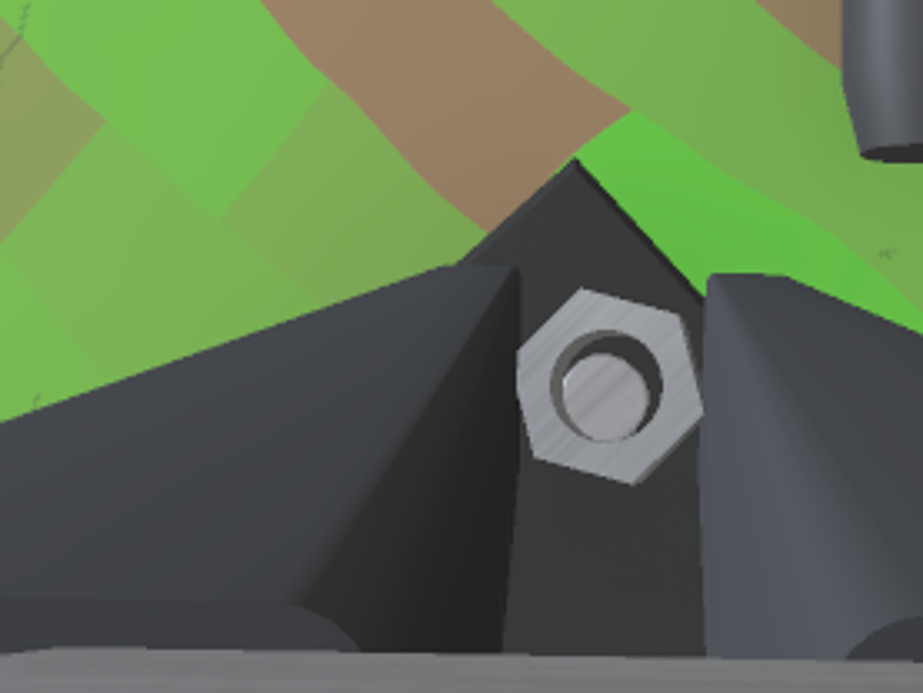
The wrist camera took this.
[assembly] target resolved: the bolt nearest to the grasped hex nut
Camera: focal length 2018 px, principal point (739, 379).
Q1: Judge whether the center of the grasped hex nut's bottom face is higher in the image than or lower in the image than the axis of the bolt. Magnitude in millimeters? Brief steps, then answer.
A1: Leading end at (616, 389), bolt at (603, 399)
Gap along the axis ≈ 17.2 mm
Pushed straight on, it lands at (603, 398)
Its miss has a component of 0.4 px up in the image
Scale that way ≈ 15.2 px/mm
Offset = 0.4 / 15.2 = 0.0 mm
=> 0.0 mm

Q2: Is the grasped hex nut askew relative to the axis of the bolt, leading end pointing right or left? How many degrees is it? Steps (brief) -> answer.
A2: Leading end at (616, 389)
10 mm back along its center line: (595, 382)
If it were straight, that would be at (625, 382)
The difference has a component of 30.0 px left
At about 19.12 px/mm, that's 30.0 / 19.12 = 1.6 mm
Its rear end leans asin(1.6 / 10) = 9° that way, so its leading end points right
=> right, 9°

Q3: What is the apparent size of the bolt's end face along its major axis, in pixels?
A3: 88 px

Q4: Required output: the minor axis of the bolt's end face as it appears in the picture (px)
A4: 87 px

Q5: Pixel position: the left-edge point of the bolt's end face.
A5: (559, 399)

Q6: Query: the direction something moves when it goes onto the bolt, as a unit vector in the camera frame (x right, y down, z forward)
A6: [-0.11, 0.04, 0.99]

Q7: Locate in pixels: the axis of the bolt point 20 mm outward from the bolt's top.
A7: (618, 388)

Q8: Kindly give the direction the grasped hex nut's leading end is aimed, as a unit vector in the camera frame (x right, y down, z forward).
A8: [0.05, 0.04, 1.00]
